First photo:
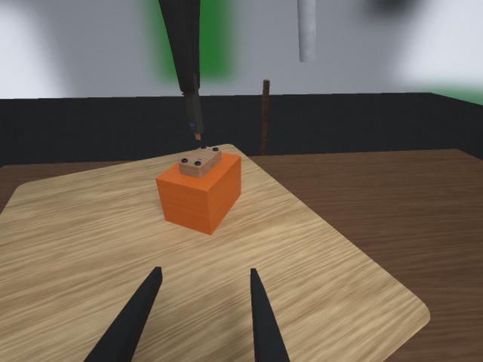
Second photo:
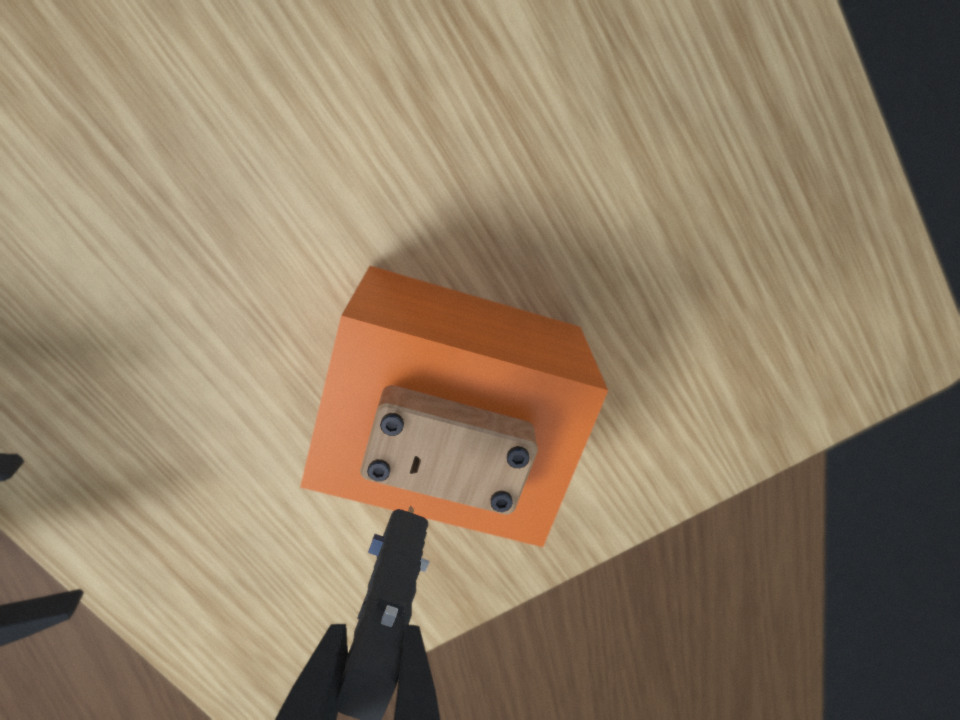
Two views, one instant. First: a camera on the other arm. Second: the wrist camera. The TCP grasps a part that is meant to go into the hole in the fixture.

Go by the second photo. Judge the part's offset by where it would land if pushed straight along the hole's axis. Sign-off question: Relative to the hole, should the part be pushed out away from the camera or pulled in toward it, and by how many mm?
In toward the camera, 1 mm
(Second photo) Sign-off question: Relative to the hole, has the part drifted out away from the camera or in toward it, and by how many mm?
Out away from the camera, 1 mm
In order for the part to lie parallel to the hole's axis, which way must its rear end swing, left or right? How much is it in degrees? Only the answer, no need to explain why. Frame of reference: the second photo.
3° right
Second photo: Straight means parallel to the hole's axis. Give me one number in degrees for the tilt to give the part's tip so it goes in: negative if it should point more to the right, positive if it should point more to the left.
+3°
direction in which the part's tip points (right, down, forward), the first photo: [0.04, 0.82, 0.56]
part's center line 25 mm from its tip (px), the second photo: (395, 572)
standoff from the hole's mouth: 23 mm
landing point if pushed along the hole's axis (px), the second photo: (416, 469)
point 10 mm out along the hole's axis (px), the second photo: (413, 483)
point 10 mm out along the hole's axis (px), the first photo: (198, 150)
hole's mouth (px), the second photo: (415, 465)
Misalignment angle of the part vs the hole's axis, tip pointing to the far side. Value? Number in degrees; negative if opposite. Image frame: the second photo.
2
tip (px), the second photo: (409, 514)
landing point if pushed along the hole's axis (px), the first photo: (200, 159)
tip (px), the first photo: (198, 139)
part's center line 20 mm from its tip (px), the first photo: (195, 120)
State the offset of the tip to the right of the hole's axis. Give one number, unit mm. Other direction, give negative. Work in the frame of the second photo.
0
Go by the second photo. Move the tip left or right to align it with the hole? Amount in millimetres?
0 mm
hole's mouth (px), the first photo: (199, 159)
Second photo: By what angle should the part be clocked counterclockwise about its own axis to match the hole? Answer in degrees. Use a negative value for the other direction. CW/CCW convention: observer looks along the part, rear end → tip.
4
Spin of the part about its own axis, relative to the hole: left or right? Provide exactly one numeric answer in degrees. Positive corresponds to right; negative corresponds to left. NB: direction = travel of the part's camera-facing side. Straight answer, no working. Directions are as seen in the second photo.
4
